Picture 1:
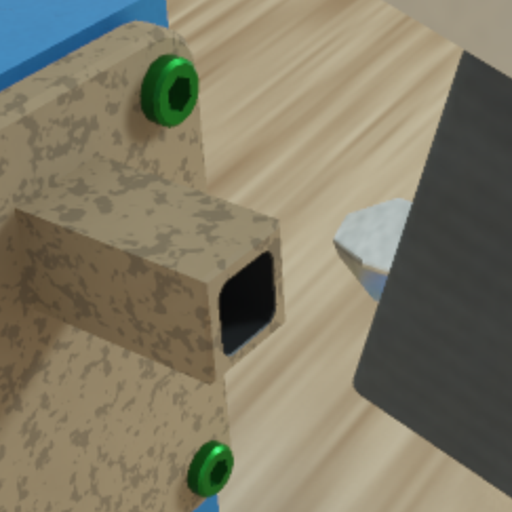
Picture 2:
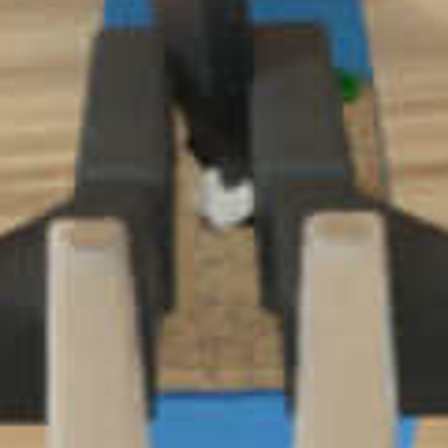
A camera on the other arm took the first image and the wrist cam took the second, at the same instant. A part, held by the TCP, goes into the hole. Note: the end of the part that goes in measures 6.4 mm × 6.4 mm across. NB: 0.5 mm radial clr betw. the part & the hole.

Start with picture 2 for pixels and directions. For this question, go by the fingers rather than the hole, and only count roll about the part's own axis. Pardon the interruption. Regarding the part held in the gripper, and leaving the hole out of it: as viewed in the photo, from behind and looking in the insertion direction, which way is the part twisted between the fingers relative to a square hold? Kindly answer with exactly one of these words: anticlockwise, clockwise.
anticlockwise

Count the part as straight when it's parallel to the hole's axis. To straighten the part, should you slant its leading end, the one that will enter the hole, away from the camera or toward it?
away

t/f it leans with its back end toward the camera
false

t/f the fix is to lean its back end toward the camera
true

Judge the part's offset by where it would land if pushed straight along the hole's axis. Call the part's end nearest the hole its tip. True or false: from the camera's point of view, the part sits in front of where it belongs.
True

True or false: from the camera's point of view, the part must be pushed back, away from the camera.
True

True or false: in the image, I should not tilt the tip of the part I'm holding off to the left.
False

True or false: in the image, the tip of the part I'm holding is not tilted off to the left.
True

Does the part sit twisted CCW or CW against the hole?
It sits twisted 26° CCW.

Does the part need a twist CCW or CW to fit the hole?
It needs a 26° twist CW.

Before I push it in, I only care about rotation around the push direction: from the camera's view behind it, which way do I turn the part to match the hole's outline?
Clockwise
